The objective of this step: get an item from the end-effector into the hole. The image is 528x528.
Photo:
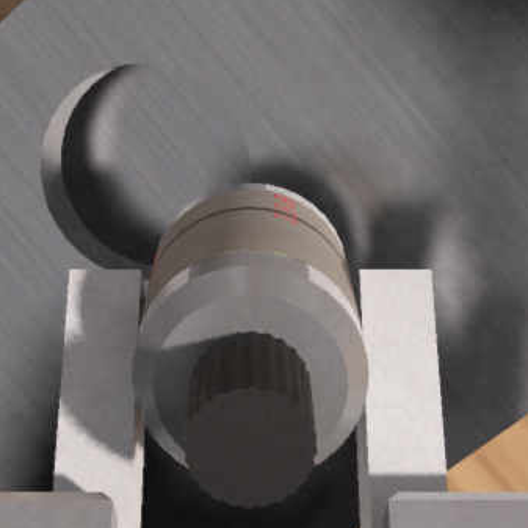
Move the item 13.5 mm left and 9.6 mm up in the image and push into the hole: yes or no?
No. Tilt the item's back end 10.7° left and 5.7° up in the image, pivoting on its leading end. Then make that move, and push it straight in.
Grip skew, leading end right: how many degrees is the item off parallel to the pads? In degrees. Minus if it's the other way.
0.0
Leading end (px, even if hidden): [250, 270]
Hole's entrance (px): [144, 173]
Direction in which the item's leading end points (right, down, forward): [0.00, -0.33, 0.94]
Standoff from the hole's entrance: 5.8 mm
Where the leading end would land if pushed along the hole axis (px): [259, 259]
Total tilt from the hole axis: 12.1°
